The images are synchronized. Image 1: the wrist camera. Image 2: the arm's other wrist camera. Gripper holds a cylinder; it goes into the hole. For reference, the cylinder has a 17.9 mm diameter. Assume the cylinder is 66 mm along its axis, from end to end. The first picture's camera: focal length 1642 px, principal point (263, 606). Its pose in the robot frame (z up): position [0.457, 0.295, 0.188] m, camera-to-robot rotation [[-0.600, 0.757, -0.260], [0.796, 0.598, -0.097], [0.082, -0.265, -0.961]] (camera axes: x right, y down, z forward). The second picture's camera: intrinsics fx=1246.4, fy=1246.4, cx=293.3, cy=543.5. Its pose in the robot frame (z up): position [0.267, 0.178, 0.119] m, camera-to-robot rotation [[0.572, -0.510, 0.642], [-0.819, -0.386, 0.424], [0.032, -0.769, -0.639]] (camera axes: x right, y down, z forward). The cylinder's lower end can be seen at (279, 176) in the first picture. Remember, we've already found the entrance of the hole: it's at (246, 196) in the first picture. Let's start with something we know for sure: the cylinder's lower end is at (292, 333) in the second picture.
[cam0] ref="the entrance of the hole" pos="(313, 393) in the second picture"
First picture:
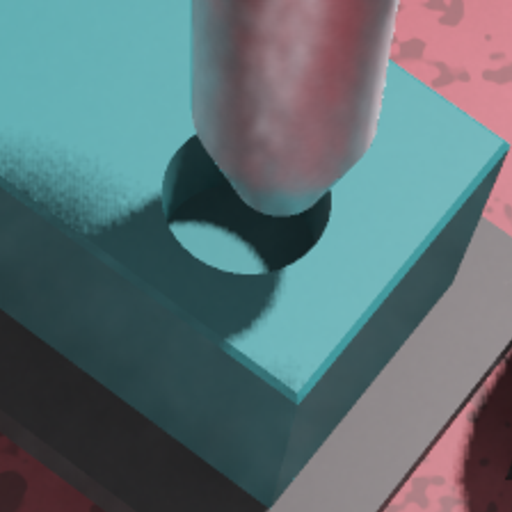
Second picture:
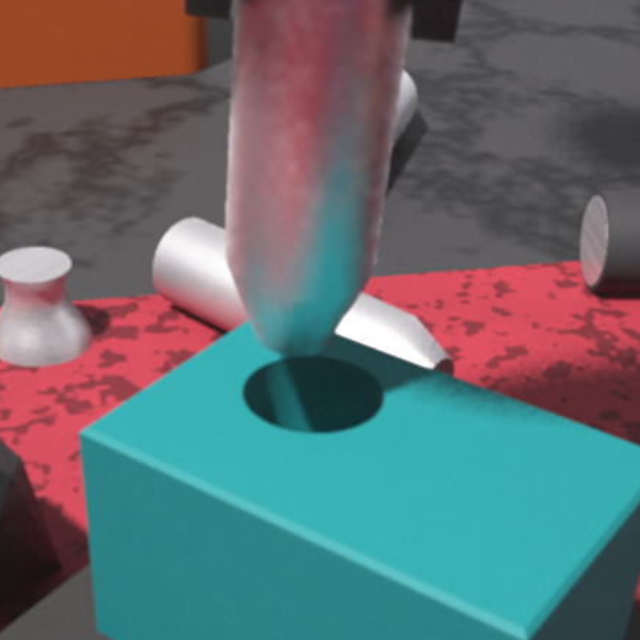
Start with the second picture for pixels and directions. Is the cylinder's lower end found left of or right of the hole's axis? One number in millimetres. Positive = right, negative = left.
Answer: -2.9
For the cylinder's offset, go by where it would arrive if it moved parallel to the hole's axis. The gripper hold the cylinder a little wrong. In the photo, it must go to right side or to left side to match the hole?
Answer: Right side
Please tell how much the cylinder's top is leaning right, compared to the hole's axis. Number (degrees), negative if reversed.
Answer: 3
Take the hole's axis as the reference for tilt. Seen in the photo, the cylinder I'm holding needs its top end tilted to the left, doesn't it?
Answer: Yes
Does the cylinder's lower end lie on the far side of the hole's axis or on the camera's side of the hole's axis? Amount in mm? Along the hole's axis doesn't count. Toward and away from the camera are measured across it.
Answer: Far side, 1.7 mm
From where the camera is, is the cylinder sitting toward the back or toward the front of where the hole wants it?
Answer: back
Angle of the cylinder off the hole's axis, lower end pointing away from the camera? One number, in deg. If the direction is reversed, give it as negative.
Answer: 5
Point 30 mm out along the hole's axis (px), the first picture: (271, 25)
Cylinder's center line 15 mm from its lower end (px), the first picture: (287, 79)
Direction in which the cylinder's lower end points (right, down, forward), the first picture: [-0.04, 0.35, 0.93]
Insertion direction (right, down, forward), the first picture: [-0.08, 0.26, 0.96]
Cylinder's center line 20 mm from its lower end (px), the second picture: (306, 187)
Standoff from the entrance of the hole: 7.6 mm
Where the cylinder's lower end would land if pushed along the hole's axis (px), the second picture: (291, 385)
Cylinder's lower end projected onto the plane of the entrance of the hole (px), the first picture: (273, 213)
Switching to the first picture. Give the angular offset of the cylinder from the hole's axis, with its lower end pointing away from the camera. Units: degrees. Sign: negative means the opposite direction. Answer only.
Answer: -5
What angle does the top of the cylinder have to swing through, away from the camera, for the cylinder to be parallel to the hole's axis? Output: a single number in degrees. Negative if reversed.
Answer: -5
